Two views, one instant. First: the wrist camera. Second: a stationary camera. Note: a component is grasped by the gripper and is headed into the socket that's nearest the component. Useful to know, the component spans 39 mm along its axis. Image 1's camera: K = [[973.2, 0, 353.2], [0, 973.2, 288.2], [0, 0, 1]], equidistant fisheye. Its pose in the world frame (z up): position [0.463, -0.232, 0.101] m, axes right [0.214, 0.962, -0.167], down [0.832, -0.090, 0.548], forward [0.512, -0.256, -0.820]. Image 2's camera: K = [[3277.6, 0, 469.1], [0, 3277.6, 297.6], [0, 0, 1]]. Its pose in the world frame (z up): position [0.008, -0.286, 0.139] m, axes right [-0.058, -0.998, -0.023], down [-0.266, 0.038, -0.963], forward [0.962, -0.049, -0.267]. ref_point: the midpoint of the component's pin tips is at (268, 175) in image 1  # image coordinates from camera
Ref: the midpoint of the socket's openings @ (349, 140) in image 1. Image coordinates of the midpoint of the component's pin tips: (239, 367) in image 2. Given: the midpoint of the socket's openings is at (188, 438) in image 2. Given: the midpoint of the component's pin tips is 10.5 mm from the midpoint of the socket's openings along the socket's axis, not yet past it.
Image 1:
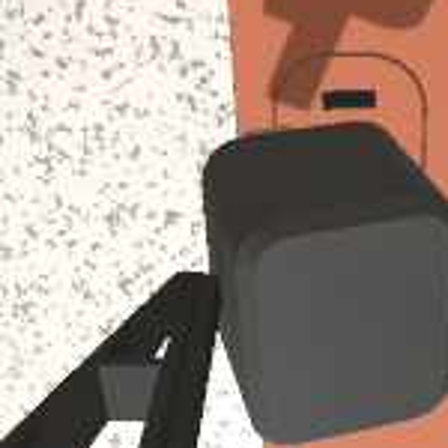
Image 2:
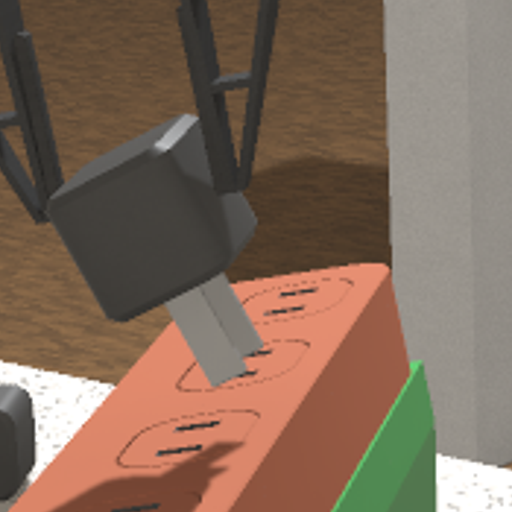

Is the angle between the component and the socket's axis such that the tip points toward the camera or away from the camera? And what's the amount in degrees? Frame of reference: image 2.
4 degrees toward
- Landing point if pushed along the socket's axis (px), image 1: (273, 142)
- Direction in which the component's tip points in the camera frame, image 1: [-0.30, -0.51, 0.80]

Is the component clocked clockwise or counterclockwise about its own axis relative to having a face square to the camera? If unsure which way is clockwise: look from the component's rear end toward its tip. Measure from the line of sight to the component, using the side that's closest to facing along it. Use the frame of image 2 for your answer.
Clockwise
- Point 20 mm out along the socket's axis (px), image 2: (161, 321)
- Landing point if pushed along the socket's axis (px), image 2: (253, 428)
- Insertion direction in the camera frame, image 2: [0.19, 0.95, 0.24]

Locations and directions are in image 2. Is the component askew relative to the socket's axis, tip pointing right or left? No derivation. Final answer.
Right

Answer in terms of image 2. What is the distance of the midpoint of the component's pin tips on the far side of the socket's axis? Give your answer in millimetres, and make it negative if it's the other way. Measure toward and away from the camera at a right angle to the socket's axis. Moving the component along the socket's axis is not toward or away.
-3.0

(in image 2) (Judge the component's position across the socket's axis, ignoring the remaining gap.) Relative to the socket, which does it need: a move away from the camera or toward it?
away
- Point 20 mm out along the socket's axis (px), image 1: (350, 207)
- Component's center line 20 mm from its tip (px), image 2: (178, 259)
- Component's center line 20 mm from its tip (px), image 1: (307, 245)

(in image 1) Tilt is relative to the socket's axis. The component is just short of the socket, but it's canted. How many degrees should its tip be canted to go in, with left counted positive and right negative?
-17°

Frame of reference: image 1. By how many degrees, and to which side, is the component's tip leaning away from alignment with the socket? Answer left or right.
17 degrees, left
